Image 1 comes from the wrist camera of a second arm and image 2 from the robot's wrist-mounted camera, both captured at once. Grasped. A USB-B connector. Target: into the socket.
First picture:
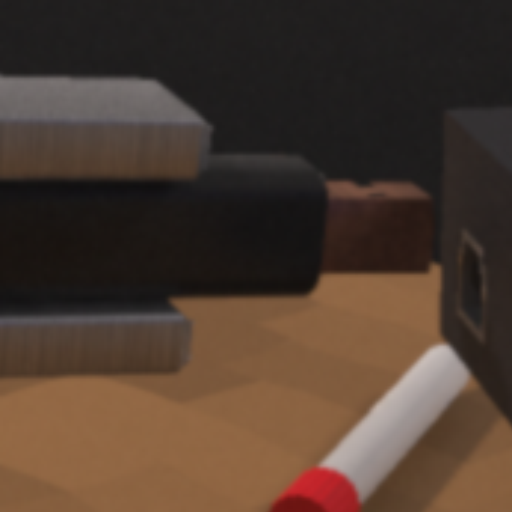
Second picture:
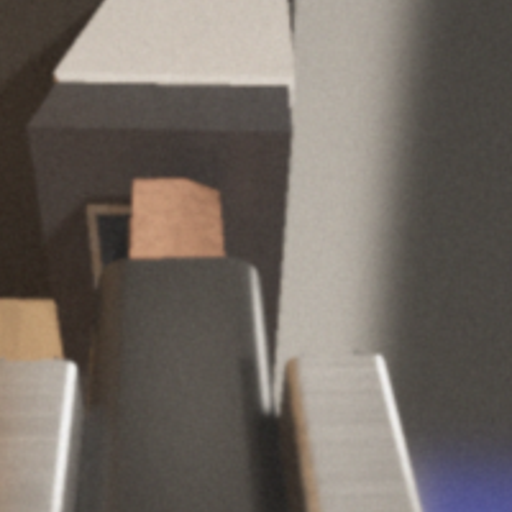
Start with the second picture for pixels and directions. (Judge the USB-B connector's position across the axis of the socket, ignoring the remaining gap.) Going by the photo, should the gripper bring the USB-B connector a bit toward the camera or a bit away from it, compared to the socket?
A bit away from the camera, 7 mm.
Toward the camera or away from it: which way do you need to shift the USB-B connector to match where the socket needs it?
Away
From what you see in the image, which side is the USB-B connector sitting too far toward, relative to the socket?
The right
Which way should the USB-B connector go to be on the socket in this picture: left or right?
left
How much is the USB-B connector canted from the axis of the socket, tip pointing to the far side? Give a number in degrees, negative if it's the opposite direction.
-8
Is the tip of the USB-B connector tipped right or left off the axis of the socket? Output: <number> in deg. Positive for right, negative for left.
-8
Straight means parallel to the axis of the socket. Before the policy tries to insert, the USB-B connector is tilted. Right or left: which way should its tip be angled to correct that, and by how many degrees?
Right, 8 degrees
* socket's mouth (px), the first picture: (471, 283)
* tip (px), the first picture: (419, 225)
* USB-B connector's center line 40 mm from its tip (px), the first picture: (27, 227)
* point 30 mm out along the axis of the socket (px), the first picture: (169, 300)
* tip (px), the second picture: (177, 218)
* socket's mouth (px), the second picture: (137, 253)
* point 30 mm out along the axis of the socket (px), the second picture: (83, 453)
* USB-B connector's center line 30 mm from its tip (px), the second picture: (183, 484)
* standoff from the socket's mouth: 4 mm
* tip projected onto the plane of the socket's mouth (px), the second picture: (181, 199)
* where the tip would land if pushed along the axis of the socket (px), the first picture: (458, 223)
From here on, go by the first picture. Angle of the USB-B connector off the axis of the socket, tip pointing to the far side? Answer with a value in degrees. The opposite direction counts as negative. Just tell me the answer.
+11
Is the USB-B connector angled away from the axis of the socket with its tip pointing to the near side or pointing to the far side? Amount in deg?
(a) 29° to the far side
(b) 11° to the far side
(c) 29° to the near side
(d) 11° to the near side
b
